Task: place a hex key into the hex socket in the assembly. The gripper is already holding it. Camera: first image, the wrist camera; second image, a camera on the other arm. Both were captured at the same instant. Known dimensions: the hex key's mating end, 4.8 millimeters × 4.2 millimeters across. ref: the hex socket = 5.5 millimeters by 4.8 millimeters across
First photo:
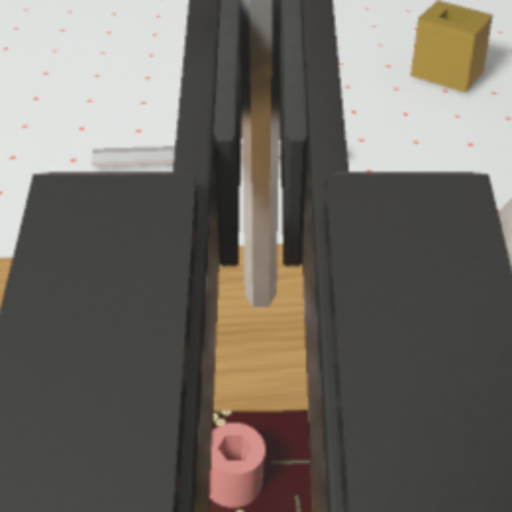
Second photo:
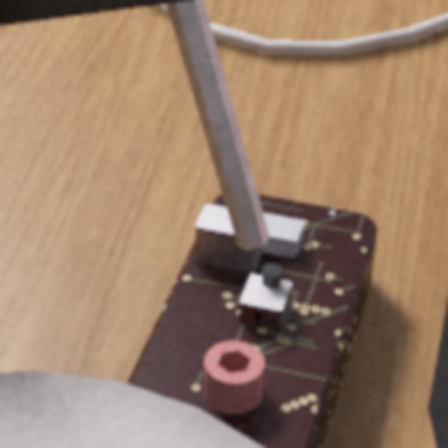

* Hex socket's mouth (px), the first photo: (235, 447)
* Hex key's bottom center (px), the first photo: (260, 295)
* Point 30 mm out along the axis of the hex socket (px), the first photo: (247, 291)
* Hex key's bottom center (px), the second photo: (254, 242)
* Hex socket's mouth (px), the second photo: (234, 361)
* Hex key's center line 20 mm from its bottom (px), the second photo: (218, 118)
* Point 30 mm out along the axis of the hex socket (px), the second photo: (240, 212)
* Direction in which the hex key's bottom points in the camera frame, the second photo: [0.27, 0.86, 0.43]
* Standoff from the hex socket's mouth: 26.9 mm
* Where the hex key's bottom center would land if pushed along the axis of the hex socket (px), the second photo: (247, 376)
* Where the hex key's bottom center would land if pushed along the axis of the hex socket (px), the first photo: (249, 432)
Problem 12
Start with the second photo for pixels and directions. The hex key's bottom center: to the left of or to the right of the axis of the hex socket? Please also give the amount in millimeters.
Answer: 2.1 mm right
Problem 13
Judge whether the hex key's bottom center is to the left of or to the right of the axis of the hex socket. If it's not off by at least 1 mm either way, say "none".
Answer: Right
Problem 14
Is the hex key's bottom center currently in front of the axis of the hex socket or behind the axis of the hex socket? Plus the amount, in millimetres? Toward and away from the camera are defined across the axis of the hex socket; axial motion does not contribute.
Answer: 3.0 mm in front
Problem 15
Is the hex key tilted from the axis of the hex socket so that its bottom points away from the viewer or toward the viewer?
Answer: Toward
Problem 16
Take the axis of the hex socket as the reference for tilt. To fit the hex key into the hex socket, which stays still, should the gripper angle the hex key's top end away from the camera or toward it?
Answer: Angle the top end 9.6 degrees toward the camera.
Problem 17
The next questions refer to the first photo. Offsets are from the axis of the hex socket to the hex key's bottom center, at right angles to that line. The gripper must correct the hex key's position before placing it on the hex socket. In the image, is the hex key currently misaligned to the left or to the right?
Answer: To the right
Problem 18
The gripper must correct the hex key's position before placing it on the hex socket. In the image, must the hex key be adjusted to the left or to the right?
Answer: To the left
